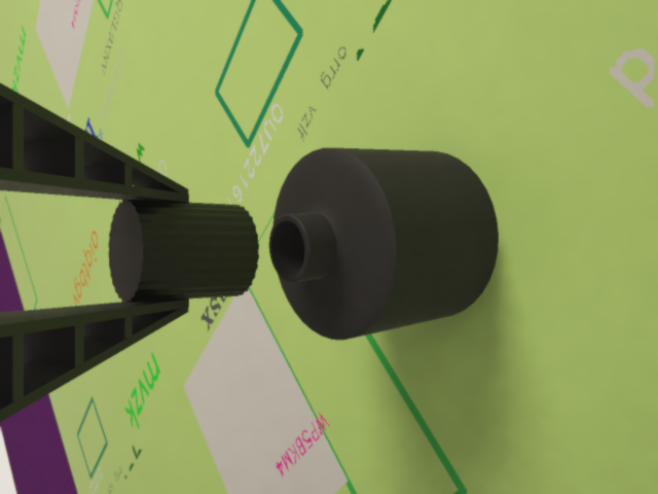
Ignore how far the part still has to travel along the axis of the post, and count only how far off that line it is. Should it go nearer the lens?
Yes
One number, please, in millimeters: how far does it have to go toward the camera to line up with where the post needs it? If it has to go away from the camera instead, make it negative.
+11 mm
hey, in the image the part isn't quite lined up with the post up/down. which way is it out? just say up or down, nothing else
up
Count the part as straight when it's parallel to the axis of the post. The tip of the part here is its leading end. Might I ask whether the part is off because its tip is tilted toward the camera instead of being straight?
Yes
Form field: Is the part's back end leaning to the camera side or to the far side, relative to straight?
The back end leans 2° to the far side.
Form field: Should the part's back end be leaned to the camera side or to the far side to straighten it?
The back end should be leaned 2° to the camera side.
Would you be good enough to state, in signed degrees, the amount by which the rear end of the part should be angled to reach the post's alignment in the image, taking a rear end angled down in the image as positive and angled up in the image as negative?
+4°
